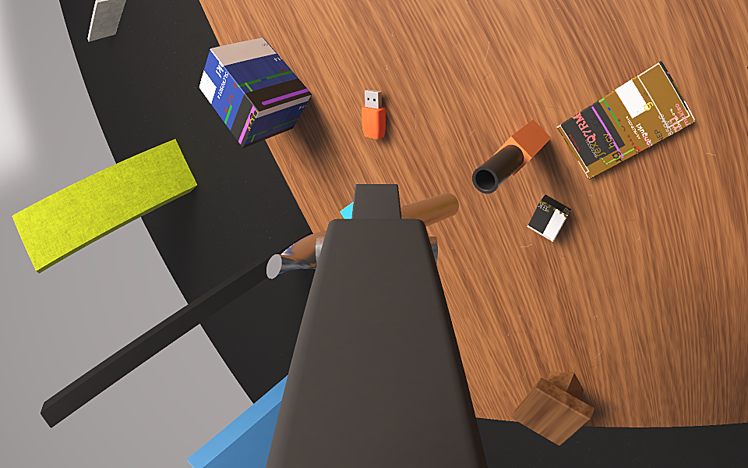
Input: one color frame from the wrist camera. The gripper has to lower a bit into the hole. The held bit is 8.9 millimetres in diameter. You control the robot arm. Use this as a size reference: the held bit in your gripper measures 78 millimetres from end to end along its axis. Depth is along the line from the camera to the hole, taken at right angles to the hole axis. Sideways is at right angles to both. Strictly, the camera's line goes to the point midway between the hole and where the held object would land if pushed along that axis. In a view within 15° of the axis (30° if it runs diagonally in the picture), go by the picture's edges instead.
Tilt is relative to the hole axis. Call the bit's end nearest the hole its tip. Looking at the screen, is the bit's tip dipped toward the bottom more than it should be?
Yes
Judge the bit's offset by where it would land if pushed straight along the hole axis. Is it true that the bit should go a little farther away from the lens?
Yes
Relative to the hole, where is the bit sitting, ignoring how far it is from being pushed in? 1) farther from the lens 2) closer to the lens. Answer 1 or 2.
2
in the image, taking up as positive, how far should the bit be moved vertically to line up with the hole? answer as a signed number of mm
-2 mm
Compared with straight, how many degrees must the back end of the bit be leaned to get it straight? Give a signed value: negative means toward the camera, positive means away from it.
+8°
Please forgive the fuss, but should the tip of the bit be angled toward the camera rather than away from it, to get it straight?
Yes
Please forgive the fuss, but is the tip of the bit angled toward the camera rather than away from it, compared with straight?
No
